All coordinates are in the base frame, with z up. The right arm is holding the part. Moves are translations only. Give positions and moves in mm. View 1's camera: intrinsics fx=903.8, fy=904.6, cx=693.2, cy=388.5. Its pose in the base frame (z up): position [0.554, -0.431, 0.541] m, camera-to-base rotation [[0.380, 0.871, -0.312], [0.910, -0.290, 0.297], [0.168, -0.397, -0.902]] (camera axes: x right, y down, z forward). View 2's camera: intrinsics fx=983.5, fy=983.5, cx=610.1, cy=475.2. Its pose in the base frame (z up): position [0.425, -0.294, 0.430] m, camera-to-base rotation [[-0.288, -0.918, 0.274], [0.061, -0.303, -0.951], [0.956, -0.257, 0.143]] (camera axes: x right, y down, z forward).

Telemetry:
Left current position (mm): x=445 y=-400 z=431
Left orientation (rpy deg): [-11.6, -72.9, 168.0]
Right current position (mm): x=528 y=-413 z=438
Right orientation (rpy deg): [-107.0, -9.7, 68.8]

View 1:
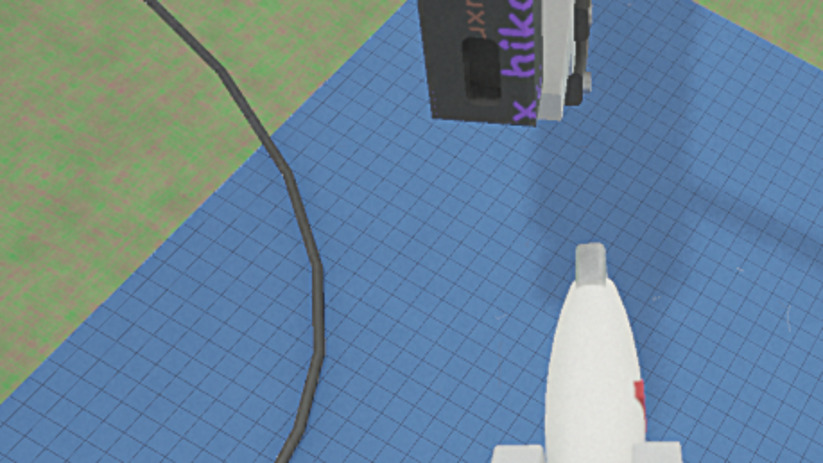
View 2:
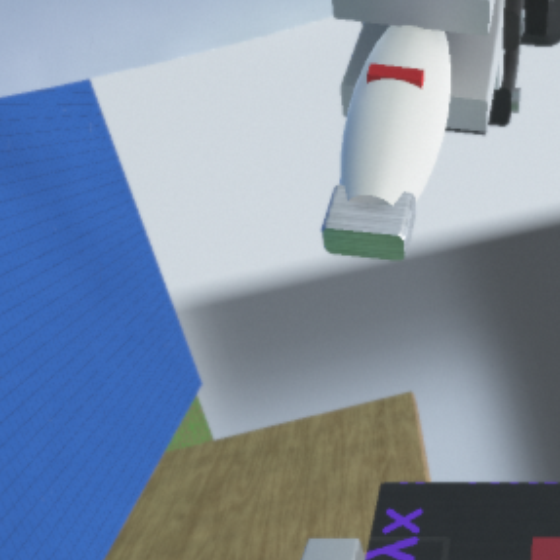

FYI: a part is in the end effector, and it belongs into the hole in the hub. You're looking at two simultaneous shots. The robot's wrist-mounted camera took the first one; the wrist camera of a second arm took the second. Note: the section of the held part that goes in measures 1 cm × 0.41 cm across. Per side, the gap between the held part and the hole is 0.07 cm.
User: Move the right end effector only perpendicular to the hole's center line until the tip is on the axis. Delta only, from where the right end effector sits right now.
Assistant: x=-11 y=-16 z=12
